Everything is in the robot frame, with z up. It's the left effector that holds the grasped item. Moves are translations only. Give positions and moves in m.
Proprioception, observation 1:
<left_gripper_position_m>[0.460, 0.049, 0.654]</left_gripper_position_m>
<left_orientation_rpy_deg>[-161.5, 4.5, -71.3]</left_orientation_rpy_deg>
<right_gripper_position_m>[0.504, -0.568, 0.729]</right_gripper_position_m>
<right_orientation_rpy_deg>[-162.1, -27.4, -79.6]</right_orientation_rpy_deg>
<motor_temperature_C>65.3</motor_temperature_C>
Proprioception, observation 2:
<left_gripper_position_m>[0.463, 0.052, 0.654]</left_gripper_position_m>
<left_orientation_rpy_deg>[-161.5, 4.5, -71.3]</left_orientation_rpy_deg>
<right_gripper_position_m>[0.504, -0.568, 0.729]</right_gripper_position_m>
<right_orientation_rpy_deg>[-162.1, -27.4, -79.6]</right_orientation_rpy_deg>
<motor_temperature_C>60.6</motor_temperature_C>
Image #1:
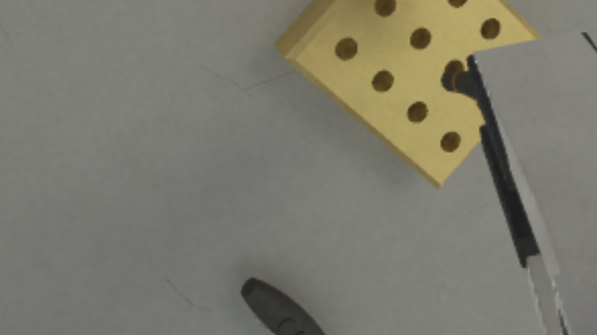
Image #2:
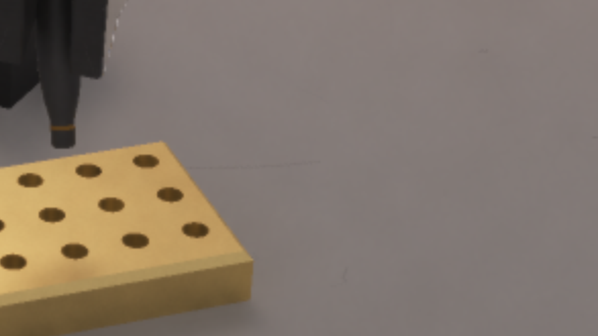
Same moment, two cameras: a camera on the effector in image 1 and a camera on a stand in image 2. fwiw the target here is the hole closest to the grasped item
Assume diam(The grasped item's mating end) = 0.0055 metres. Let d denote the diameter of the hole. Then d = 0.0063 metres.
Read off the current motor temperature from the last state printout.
60.6 C
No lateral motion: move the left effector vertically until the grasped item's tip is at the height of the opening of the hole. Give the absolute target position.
[0.463, 0.052, 0.633]
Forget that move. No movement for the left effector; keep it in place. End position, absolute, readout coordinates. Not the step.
[0.463, 0.052, 0.654]
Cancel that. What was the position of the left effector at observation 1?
[0.460, 0.049, 0.654]
